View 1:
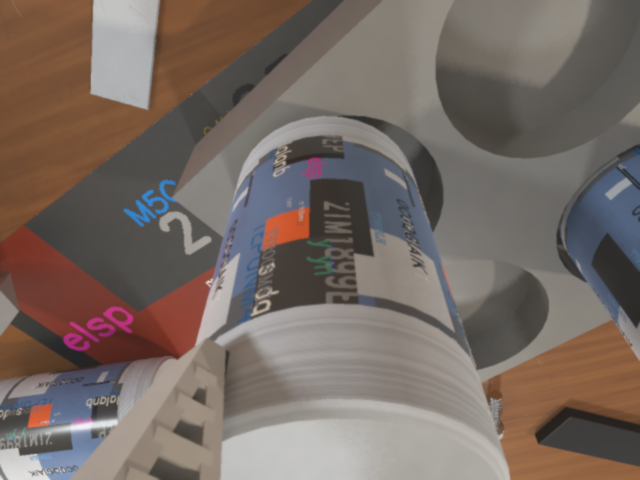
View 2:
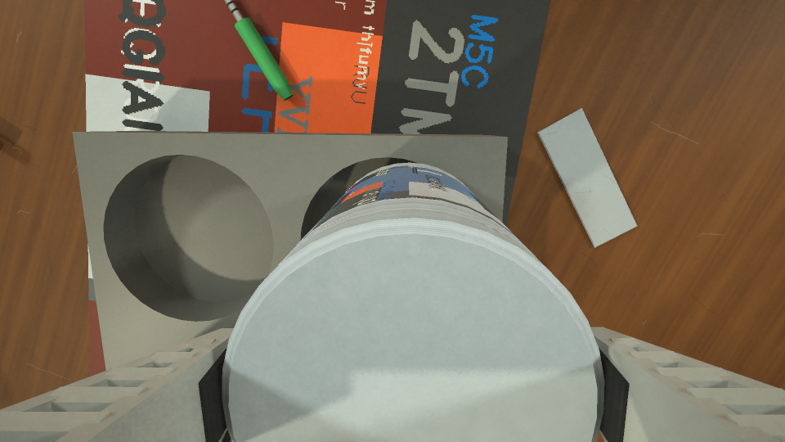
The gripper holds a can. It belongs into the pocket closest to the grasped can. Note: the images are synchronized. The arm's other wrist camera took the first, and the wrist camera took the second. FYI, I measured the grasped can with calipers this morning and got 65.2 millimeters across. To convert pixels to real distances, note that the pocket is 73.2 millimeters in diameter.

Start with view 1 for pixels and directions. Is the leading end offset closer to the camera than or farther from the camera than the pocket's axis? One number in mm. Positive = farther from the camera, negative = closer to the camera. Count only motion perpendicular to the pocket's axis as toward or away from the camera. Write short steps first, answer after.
View 1: leading end at [326, 197], pocket at [346, 207]
View 2: leading end at [408, 241], pocket at [387, 245]
Let g be the gap along the axis, d the offset away from view 1's camera, and s the offset to the right in view 1
s ≈ -7.3 mm
In view 1 it looks -4.2 mm out along the axis: 0.55 g + 0.84 d + 0.03 s = -4.2
In view 2 it looks -3.2 mm out along the axis: 0.27 g - 0.47 d + 0.84 s = -3.2
Solving: g = 1.2 mm, d = -5.5 mm
Answer: -5.5
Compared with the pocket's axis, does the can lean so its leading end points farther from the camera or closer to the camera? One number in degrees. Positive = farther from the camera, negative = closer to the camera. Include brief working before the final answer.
If it were straight, the can would be seen about 32° from end-on
It's seen about 32° from end-on
Its tail end leans 32 - 32 = 0°
Answer: 0
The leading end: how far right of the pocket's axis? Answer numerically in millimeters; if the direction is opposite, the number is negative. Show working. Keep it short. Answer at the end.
Leading end at [326, 197], pocket at [346, 207]
Gap along the axis ≈ 1.1 mm
Pushed straight in, it lands at [326, 196]
Its miss has a component of 19.4 px left
Scale that way ≈ 2.66 px/mm
Offset = 19.4 / 2.66 = 7.3 mm
Answer: -7.3
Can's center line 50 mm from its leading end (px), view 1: [328, 289]
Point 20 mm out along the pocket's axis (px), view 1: [349, 238]
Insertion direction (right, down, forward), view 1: [-0.01, -0.60, 0.80]
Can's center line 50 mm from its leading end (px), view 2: [408, 283]
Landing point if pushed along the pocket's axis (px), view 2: [408, 240]
